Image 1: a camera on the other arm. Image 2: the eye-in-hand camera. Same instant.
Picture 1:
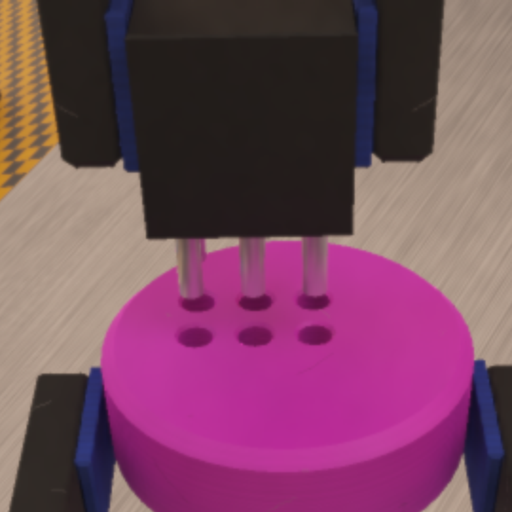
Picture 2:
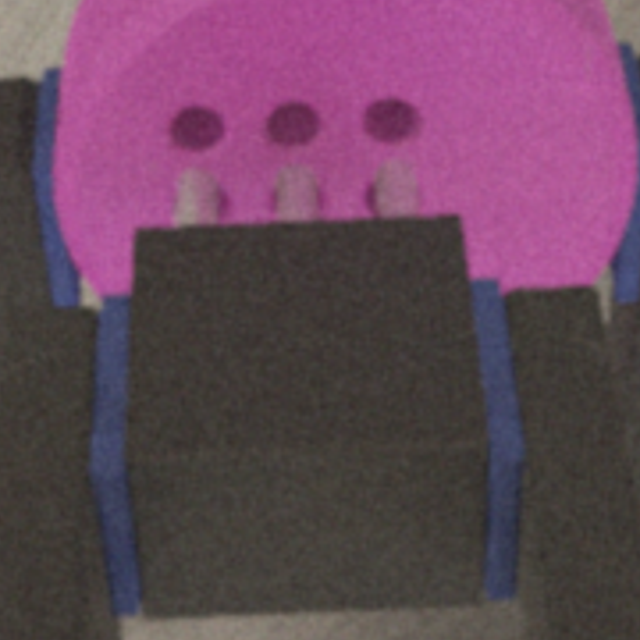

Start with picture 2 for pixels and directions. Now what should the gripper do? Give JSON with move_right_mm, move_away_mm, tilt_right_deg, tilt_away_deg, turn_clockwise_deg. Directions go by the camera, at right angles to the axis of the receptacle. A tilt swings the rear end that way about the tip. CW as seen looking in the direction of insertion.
{"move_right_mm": 0.0, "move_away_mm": 0.0, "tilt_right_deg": 0, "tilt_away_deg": 0, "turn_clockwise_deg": 0}
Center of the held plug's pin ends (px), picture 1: (253, 273)
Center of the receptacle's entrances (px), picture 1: (255, 316)
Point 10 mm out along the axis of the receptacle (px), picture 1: (252, 253)
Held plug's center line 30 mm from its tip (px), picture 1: (244, 53)
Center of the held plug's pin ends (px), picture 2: (297, 218)
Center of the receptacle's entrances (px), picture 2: (295, 167)
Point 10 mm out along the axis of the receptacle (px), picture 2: (298, 242)
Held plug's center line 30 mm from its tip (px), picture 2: (308, 478)
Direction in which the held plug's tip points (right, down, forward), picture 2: [-0.03, -0.70, 0.71]
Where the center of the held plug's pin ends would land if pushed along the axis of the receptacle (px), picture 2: (295, 167)
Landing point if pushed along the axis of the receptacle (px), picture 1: (255, 316)
